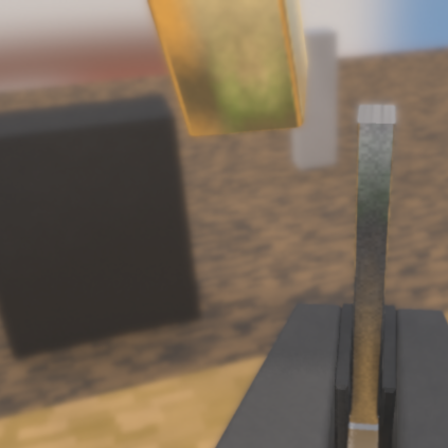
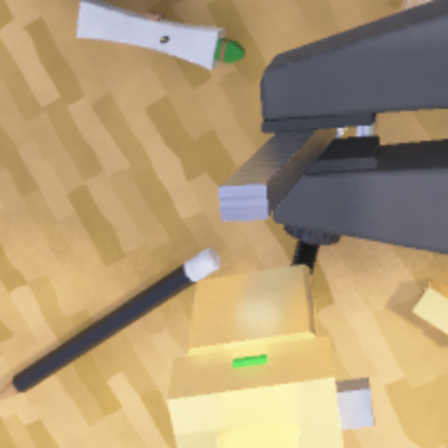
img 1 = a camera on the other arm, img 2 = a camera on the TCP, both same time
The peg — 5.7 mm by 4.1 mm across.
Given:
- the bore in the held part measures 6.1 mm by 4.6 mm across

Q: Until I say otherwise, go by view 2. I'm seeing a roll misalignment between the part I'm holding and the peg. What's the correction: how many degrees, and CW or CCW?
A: 4° CW

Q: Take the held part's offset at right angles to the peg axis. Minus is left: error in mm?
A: 2.9 mm

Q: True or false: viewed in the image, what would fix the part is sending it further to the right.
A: False

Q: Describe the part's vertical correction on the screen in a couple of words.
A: Move it up

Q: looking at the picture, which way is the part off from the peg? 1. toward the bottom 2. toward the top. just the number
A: 1

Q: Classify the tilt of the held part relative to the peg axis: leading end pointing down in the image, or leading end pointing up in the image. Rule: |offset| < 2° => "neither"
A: up
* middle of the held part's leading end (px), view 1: (251, 98)
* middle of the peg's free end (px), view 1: (376, 113)
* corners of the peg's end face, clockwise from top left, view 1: (358, 103), (395, 104), (396, 123), (356, 122)
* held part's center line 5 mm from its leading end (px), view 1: (242, 54)
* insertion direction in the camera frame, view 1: [0.02, 0.83, 0.55]
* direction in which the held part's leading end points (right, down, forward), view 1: [0.12, 0.69, 0.71]
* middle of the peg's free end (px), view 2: (243, 203)
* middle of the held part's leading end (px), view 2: (258, 318)
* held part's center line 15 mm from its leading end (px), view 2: (258, 373)
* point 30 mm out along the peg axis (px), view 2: (168, 283)
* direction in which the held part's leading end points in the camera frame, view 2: [0.09, -0.50, 0.86]
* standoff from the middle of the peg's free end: 1.9 mm
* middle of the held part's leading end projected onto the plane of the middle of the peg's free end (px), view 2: (262, 312)
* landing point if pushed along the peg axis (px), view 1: (253, 115)

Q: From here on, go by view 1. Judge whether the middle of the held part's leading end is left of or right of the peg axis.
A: left
